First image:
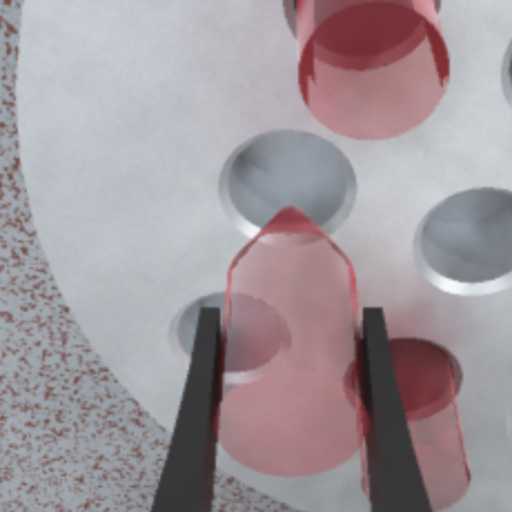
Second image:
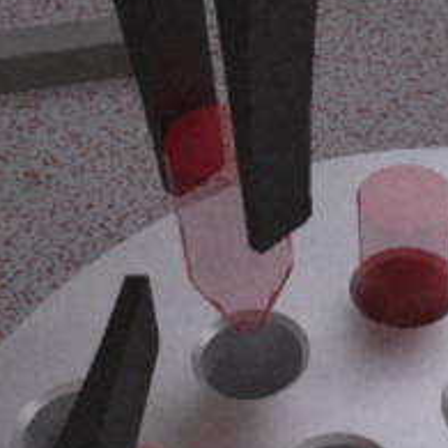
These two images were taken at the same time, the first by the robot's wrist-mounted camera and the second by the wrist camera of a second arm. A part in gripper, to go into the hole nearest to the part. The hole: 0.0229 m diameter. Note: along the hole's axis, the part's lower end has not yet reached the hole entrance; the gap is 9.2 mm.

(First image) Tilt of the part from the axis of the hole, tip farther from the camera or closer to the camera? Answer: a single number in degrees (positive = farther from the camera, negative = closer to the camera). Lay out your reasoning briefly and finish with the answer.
Tip at (290, 217)
50 mm back along its center line: (291, 419)
If it were straight, that would be at (290, 419)
The difference has a component of 0.5 px closer to the camera
At about 4.95 px/mm, that's 0.5 / 4.95 = 0.1 mm
Its rear end leans asin(0.1 / 50) = 0° that way
=> 0
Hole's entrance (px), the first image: (287, 190)
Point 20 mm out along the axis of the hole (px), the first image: (287, 253)
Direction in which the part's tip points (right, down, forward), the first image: [0.00, -0.61, 0.79]
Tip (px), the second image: (249, 327)
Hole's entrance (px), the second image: (250, 353)
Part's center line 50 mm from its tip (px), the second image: (223, 144)
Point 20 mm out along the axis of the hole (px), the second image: (241, 291)
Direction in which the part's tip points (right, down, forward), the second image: [0.00, 0.72, 0.70]
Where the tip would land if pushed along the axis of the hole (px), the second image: (253, 354)
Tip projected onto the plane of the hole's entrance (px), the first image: (291, 190)
